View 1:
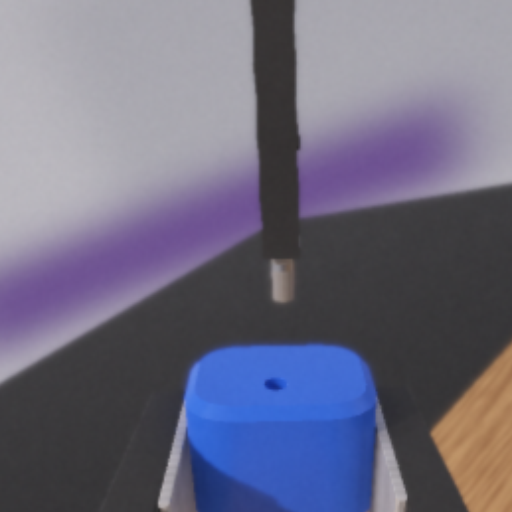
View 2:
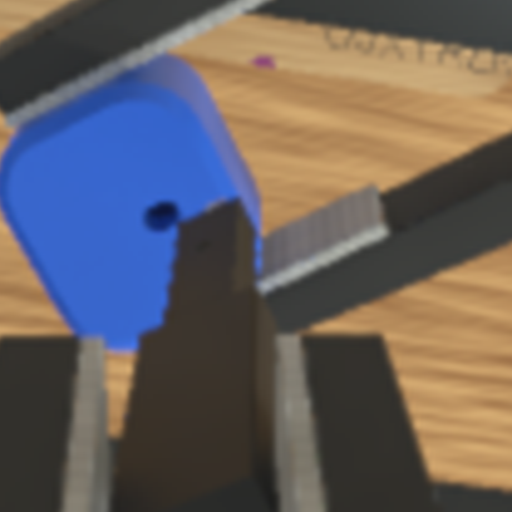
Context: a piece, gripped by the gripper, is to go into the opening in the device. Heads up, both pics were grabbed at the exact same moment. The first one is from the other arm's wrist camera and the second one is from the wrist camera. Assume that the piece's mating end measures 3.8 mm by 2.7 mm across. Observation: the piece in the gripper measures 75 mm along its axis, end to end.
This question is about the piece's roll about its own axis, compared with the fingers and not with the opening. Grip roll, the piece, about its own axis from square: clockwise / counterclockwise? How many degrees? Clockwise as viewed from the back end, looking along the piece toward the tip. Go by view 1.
Can't tell exactly from this view: probably between 1° clockwise and 31° counterclockwise. I'd look again from closer, or from another side.
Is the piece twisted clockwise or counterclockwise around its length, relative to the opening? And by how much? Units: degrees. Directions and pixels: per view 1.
Can't tell exactly from this view: probably between 14° clockwise and 18° counterclockwise. A closer look or another angle would help.
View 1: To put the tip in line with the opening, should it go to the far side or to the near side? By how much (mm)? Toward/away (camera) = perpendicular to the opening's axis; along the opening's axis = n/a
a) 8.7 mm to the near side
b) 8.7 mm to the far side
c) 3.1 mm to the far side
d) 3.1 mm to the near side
b
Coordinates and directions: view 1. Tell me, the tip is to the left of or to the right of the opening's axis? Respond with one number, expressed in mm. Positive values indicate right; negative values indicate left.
1.4
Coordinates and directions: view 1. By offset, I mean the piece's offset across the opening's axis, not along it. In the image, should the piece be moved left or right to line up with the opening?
Left
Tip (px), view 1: (283,297)
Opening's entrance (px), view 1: (275,383)
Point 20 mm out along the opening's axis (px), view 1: (272,251)
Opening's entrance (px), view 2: (161,216)
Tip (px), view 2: (218,212)
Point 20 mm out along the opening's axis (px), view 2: (151,269)
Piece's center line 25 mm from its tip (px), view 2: (212,290)
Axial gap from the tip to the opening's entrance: 16.3 mm
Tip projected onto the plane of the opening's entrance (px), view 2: (222,173)
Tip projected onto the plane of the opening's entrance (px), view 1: (285,409)
